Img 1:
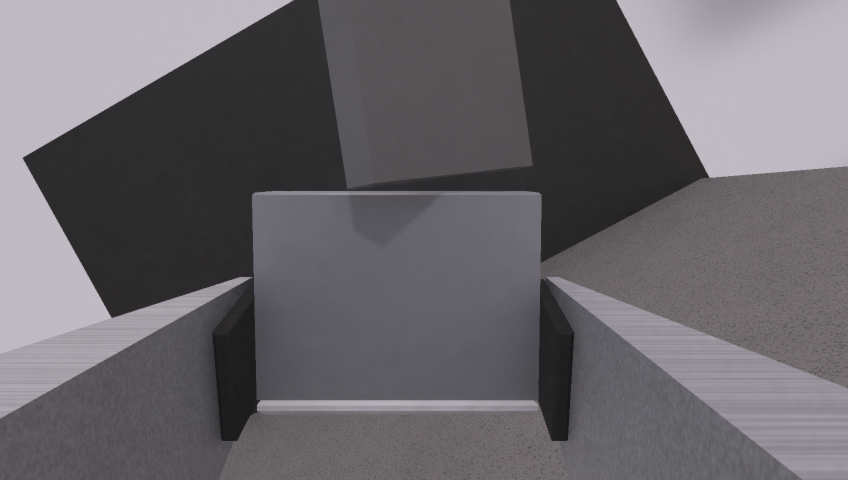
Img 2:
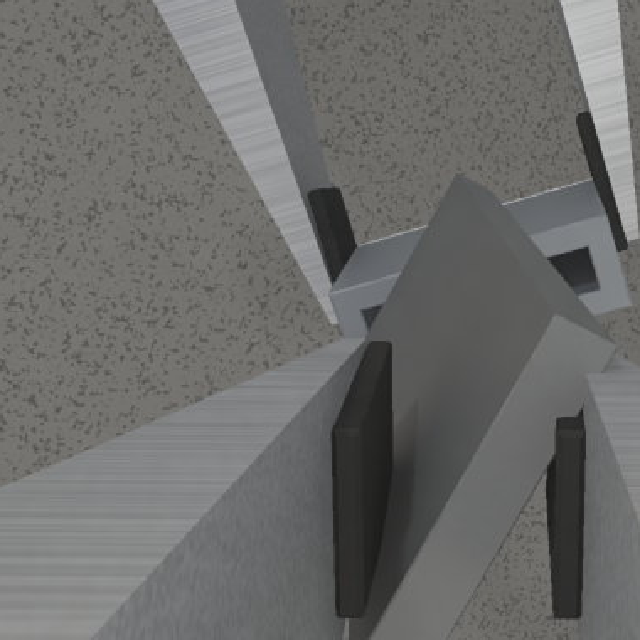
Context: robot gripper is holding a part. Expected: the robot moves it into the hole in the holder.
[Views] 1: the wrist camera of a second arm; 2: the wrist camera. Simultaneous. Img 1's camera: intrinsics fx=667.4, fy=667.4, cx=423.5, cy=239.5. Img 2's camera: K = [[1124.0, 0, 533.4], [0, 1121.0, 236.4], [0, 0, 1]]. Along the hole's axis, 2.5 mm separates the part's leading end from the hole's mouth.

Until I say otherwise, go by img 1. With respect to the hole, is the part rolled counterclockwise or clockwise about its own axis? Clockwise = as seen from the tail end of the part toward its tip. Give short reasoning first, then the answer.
Across its tip, its midline runs from [435, 179] to [463, 174]
Matched to the hole, that would run from [448, 177] to [449, 176]
So it's rolled about 44° counterclockwise
Answer: Counterclockwise
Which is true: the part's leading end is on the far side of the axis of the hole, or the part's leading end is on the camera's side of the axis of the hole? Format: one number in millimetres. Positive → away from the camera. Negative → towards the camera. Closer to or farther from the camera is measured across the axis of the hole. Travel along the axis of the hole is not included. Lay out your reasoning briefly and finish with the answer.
Img 1: tip at [449, 177], hole at [398, 191]
Img 2: tip at [417, 283], hole at [480, 300]
Let g be the gap along the axis, d the offset away from img 1's camera, and s the offset to the right in img 1
s ≈ 8.3 mm
In img 1 it looks 2.3 mm out along the axis: 1.0 g + 0.02 d = 2.3
In img 2 it looks -1.6 mm out along the axis: 0.27 g + 0.89 d + 0.38 s = -1.6
Solving: g = 2.4 mm, d = -6.1 mm
Answer: -6.1
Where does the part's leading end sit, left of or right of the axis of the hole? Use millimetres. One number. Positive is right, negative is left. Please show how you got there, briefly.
Tip at [449, 177], hole at [398, 191]
Gap along the axis ≈ 2.5 mm
Pushed straight in, it lands at [448, 192]
Its miss has a component of 50.3 px right
Scale that way ≈ 6.03 px/mm
Offset = 50.3 / 6.03 = 8.3 mm
Answer: 8.3
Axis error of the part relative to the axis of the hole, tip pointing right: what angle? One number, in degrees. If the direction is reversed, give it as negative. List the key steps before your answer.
Tip at [449, 177]
20 mm back along its center line: [430, 52]
If it were straight, that would be at [449, 50]
The difference has a component of 18.7 px left
At about 6.29 px/mm, that's 18.7 / 6.29 = 3.0 mm
Its tail end leans asin(3.0 / 20) = 9° that way, so its tip points right
Answer: 9
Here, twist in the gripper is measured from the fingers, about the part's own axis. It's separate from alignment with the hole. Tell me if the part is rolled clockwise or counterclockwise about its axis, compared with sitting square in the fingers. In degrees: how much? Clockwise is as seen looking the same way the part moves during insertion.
29° clockwise
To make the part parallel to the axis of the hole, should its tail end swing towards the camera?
Yes
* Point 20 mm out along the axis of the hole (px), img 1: [398, 72]
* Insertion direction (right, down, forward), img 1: [0.00, 1.00, 0.09]
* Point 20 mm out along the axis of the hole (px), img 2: [476, 338]
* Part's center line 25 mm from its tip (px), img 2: [430, 327]
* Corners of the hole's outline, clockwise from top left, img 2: [361, 311], [587, 246], [600, 289], [375, 353]
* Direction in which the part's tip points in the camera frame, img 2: [-0.17, -0.20, 0.97]
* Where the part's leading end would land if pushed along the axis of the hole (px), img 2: [419, 279]
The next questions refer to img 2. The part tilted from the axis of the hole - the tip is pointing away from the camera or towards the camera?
Away
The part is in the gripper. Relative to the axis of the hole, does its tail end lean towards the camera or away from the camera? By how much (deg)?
2° towards
